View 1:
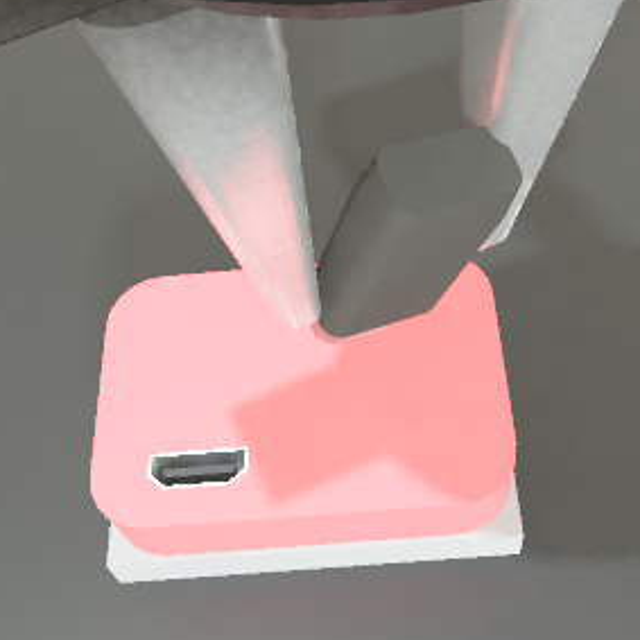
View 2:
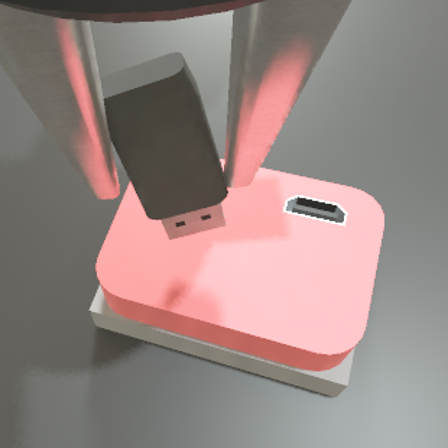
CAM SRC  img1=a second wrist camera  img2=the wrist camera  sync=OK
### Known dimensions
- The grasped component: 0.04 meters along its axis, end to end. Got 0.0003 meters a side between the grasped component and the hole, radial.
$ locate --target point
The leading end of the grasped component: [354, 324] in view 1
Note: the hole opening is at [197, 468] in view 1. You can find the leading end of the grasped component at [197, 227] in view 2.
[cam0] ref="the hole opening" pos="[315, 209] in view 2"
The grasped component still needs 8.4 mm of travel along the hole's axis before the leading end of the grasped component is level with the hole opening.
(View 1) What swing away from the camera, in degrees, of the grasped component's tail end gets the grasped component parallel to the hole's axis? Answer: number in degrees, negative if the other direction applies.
14
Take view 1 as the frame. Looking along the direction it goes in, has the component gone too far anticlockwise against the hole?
Yes
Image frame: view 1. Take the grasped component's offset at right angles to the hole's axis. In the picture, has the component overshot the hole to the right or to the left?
It has overshot to the right.
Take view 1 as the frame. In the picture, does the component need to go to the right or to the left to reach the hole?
It needs to go to the left.
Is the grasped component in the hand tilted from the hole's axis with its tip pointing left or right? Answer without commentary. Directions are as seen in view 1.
Left
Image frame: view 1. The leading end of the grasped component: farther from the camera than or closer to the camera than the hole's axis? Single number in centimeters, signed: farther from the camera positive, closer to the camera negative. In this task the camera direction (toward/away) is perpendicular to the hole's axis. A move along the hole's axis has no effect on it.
1.13
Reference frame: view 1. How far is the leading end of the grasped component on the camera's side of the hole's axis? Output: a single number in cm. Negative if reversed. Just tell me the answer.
-1.13
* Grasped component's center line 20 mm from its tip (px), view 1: [394, 259]
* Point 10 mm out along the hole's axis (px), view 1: [181, 439]
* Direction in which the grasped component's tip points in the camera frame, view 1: [-0.27, 0.32, 0.91]
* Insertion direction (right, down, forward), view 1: [0.07, 0.46, 0.89]
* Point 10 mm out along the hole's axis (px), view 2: [324, 185]
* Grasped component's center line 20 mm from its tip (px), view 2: [172, 161]
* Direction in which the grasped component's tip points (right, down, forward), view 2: [0.33, 0.63, 0.70]
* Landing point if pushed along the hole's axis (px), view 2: [197, 244]
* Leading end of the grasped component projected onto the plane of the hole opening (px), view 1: [358, 353]
